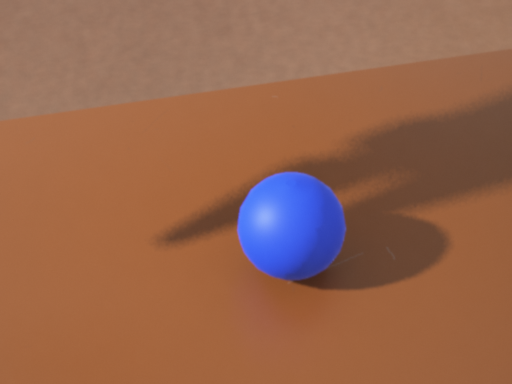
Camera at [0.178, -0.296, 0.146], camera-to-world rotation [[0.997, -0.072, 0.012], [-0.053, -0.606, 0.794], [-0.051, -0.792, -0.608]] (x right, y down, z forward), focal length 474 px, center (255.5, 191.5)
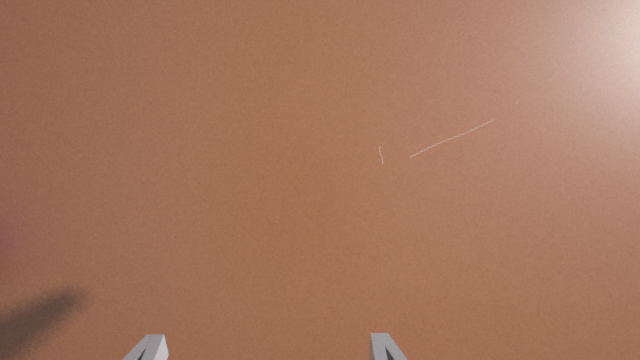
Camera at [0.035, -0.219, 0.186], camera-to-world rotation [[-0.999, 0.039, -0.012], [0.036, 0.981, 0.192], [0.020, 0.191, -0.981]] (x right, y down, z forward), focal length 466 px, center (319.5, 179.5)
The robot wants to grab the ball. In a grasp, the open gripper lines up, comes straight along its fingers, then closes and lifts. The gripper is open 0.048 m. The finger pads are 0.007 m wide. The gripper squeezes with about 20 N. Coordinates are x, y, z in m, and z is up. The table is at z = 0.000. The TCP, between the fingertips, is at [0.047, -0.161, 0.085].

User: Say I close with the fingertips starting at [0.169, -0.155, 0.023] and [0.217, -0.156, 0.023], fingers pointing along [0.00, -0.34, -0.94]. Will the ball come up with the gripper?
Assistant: Yes.
